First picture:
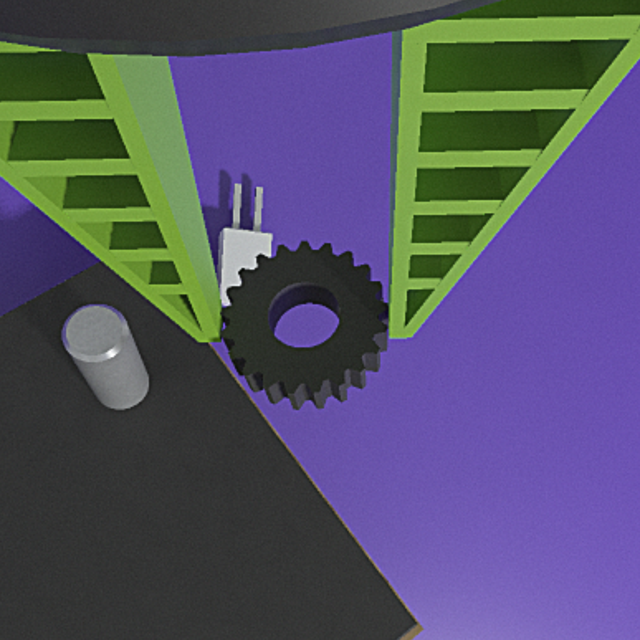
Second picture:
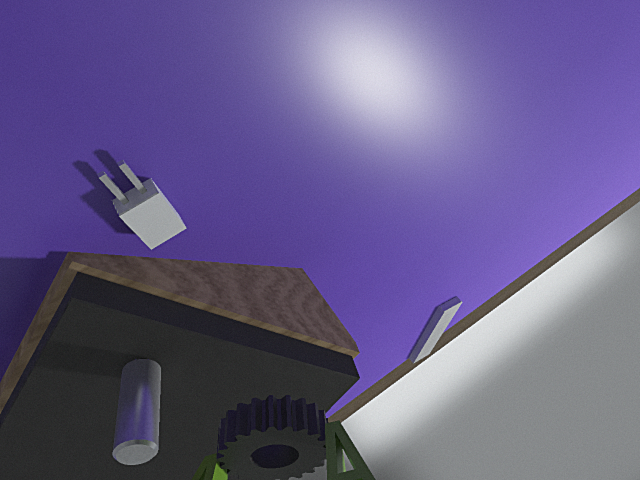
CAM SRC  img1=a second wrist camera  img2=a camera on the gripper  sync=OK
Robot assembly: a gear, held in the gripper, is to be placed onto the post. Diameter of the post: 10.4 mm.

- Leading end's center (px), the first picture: (308, 334)
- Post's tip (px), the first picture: (94, 330)
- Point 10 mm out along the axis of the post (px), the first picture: (80, 303)
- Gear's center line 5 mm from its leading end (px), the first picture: (305, 321)
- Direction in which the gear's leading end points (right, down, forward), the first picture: [0.03, 0.36, 0.93]
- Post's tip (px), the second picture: (135, 454)
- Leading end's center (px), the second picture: (274, 425)
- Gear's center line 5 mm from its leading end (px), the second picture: (274, 446)
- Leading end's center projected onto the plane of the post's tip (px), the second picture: (270, 405)
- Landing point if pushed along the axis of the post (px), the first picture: (306, 347)
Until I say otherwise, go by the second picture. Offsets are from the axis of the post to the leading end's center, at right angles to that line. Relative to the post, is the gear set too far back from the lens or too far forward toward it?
Too far forward toward the lens, 12.2 mm.
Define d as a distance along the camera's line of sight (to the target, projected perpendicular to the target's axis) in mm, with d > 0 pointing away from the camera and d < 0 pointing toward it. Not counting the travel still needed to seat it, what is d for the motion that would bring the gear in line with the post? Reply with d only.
12.2
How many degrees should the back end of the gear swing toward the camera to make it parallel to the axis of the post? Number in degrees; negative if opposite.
2.9
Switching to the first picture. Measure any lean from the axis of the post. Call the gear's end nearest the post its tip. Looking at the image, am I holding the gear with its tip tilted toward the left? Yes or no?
No
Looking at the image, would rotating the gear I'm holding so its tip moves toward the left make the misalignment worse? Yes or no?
No
